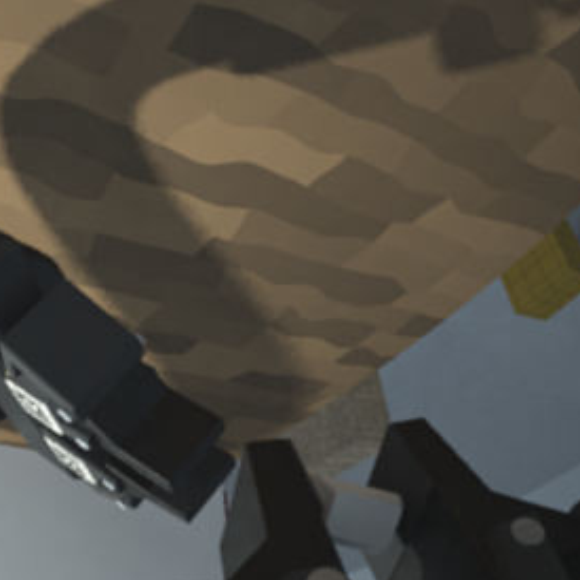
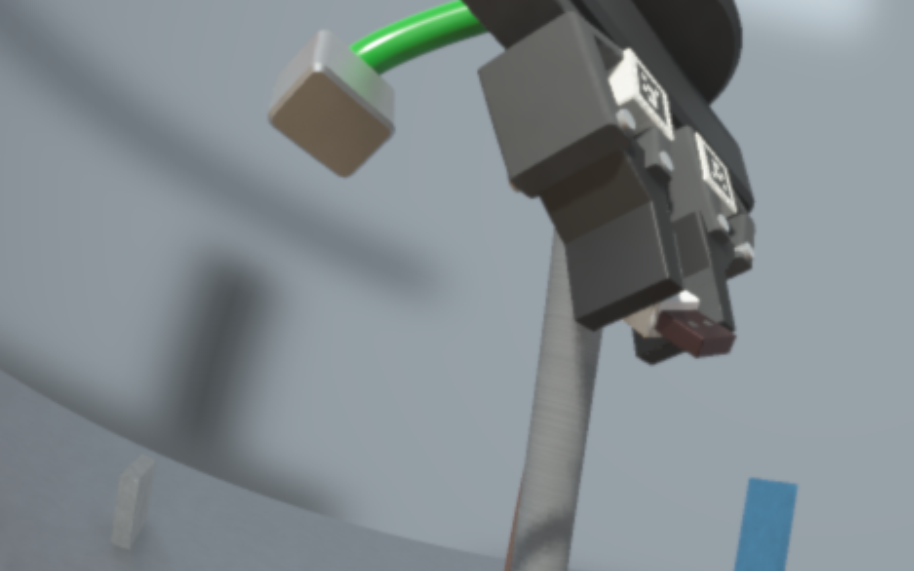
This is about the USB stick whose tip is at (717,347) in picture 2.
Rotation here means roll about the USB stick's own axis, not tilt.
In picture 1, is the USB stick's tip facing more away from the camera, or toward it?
Away
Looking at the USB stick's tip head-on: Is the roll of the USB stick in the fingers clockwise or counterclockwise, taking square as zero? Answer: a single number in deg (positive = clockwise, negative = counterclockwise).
-22
